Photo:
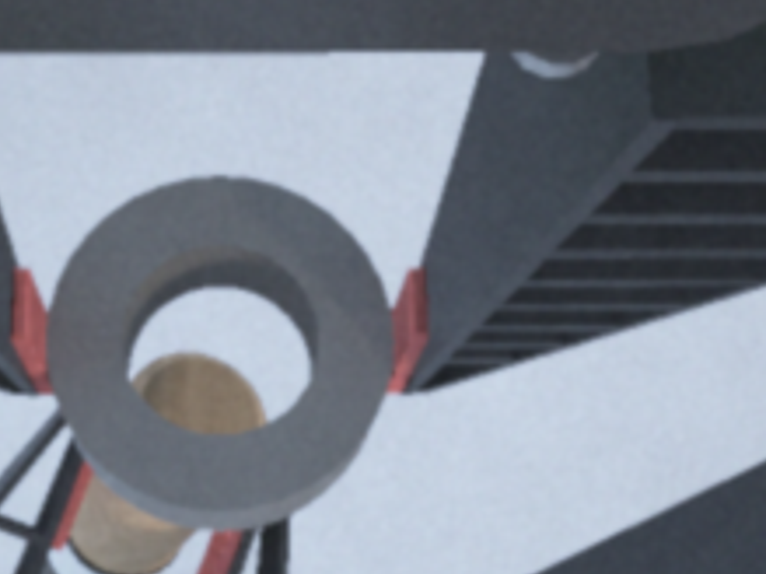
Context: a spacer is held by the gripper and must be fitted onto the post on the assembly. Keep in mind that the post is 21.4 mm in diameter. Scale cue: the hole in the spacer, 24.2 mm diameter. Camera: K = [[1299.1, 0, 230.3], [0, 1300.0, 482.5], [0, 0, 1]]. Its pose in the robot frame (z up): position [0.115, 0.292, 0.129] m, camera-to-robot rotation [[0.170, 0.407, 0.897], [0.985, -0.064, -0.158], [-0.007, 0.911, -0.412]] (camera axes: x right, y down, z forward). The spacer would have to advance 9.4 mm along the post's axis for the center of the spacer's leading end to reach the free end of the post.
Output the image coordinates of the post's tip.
(199, 415)

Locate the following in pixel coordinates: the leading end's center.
(220, 373)

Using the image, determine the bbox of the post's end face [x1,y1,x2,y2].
[139, 358, 258, 474]

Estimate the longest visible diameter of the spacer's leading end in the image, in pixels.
318 px

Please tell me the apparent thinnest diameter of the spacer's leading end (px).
305 px

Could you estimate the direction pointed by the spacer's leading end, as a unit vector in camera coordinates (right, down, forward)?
[-0.01, 0.20, 0.98]

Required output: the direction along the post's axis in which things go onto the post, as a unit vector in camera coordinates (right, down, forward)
[-0.30, 0.33, 0.90]

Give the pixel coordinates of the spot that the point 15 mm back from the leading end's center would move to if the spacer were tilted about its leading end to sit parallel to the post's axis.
(255, 325)

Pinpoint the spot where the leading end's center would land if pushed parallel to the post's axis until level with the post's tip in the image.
(200, 400)

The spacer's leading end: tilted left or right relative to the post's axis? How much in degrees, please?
right, 17°

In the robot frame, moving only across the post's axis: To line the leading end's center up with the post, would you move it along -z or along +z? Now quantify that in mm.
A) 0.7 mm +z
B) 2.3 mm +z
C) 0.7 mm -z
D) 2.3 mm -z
B

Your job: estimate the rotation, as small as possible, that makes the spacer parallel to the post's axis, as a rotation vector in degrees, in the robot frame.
[-5, -8, -16]

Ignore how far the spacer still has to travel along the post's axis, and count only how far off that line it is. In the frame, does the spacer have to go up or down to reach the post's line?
It has to go down in the frame.

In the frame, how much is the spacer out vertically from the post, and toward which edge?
2.3 mm, toward the top edge

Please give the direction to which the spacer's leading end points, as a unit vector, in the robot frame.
[0.96, -0.17, -0.22]

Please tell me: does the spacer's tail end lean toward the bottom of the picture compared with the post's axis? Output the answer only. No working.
yes

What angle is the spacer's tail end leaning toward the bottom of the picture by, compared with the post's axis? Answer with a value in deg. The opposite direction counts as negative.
9

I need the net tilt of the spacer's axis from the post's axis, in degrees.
19°
